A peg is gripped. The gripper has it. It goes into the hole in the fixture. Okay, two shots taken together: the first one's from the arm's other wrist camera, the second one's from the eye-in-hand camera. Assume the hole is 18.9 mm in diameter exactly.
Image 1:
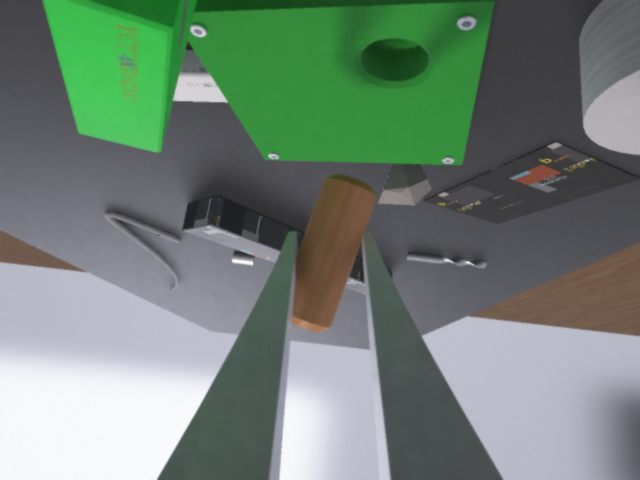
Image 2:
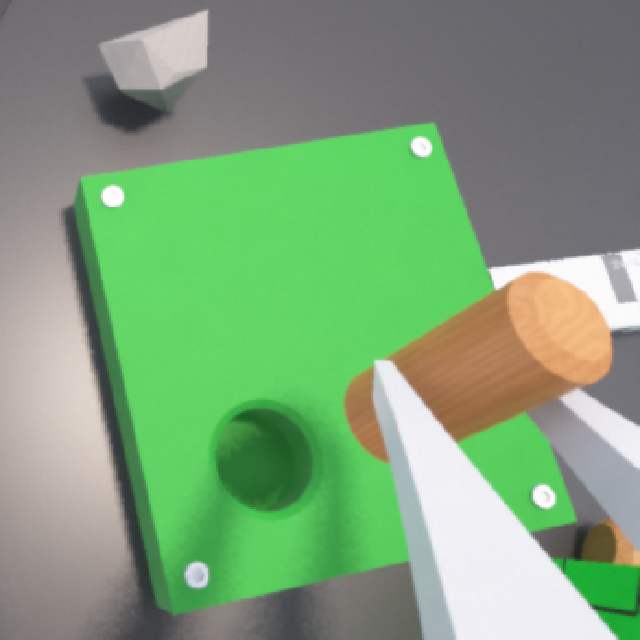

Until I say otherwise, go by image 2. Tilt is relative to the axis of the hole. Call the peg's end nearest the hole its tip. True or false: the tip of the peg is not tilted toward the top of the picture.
True
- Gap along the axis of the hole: 34.3 mm

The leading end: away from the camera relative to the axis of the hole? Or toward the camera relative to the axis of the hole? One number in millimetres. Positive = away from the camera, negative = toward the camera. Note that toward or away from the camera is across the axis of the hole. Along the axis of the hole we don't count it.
+8.3

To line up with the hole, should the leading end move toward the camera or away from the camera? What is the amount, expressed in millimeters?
Toward, 8.3 mm
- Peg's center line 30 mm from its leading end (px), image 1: (314, 289)

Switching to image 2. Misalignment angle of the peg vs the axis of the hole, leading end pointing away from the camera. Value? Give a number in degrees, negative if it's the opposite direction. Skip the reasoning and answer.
-16

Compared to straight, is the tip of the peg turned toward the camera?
Yes
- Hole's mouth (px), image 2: (266, 458)
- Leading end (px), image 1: (353, 181)
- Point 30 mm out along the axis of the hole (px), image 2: (322, 448)
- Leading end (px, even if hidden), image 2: (378, 421)
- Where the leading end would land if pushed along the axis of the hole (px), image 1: (364, 71)
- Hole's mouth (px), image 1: (393, 65)
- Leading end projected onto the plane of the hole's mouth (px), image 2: (304, 437)
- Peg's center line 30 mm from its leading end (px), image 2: (516, 348)
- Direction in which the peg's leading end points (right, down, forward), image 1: [0.34, -0.94, 0.07]
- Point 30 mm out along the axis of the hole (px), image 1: (385, 163)

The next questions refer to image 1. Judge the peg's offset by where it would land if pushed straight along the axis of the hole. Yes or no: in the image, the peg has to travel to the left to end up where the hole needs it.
No

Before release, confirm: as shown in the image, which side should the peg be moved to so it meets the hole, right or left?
Right
